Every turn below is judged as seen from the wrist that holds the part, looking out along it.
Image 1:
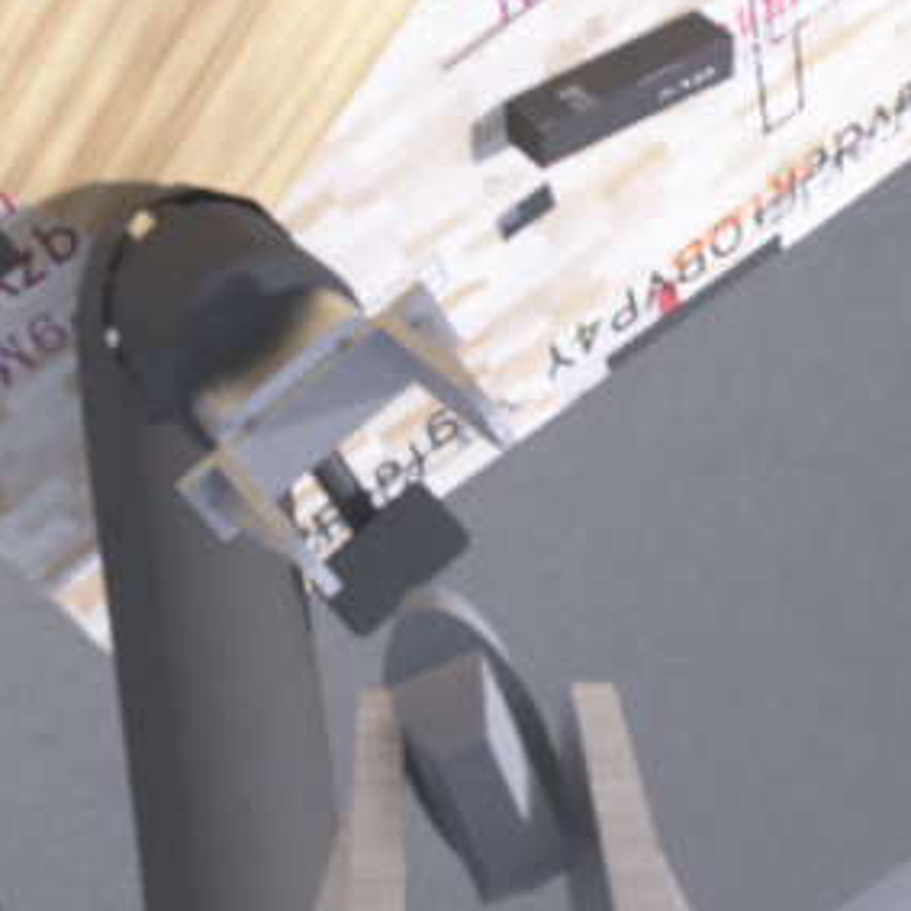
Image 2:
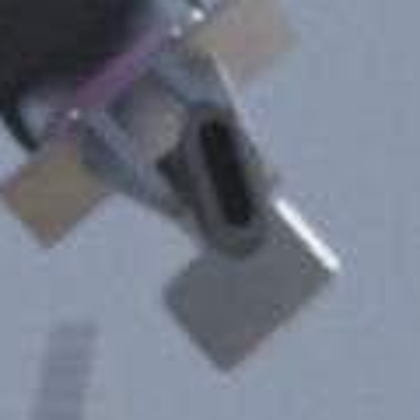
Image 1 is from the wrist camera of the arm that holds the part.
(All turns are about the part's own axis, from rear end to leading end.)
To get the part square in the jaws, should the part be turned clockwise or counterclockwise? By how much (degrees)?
Clockwise, 22°
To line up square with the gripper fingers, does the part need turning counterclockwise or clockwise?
Clockwise
